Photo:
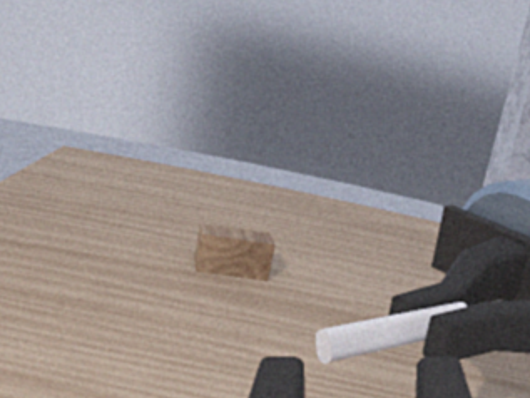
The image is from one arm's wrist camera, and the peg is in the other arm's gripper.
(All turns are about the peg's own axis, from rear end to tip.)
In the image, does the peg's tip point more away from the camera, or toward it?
Toward

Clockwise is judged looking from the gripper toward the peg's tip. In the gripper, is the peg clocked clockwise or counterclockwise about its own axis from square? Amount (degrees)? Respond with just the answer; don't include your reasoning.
Clockwise, 24 deg
